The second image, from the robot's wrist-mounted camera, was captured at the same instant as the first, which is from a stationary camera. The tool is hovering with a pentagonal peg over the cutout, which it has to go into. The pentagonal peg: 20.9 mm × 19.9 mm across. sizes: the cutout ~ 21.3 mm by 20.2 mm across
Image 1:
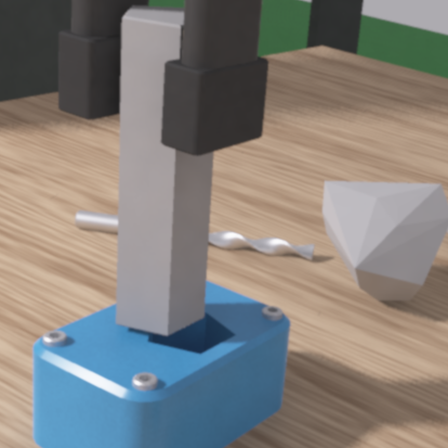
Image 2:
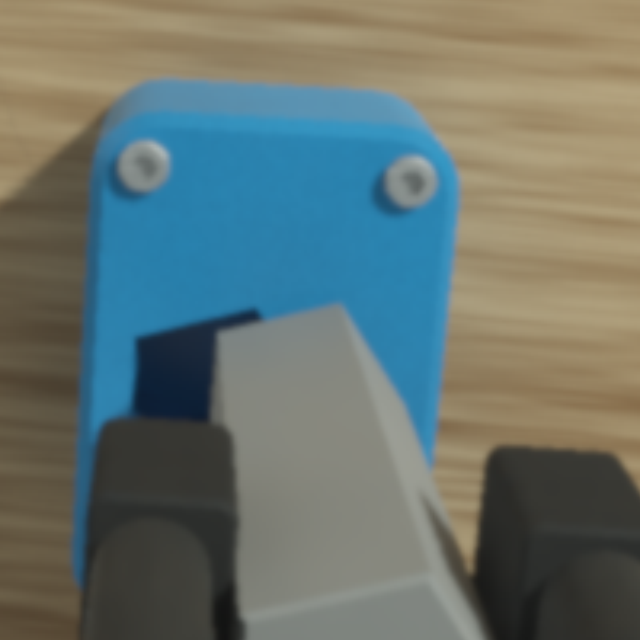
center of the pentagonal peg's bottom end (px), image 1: (157, 315)
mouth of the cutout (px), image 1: (189, 331)
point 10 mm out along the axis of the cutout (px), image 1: (191, 293)
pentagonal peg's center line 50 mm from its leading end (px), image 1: (165, 112)
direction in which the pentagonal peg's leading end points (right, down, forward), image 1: [-0.11, 0.91, 0.39]
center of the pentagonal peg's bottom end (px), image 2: (298, 396)
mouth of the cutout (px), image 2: (216, 401)
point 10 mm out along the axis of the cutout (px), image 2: (217, 432)
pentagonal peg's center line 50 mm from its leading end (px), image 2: (338, 588)
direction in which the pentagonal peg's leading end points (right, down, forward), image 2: [0.04, -0.24, 0.97]
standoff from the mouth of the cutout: 1.7 mm
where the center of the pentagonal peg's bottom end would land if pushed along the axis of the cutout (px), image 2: (297, 391)
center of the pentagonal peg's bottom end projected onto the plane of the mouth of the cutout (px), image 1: (157, 322)
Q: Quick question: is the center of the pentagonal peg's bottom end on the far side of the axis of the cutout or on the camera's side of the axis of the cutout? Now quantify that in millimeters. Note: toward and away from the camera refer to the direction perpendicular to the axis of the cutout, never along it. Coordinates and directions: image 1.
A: far side, 4.1 mm
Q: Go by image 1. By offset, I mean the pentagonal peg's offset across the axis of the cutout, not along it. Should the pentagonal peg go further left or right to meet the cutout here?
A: right
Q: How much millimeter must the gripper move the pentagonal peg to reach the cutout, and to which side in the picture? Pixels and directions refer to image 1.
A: 7.6 mm to the right
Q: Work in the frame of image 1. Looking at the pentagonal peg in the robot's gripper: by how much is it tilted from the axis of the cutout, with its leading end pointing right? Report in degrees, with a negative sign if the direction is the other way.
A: 1
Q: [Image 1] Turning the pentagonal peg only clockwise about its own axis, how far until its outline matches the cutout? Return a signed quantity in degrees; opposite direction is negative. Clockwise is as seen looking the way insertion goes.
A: 0
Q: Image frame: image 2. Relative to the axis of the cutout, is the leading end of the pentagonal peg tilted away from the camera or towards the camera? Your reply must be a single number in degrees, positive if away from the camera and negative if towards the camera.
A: 0
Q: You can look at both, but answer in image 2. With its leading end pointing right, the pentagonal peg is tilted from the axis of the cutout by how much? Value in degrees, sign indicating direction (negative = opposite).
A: 0
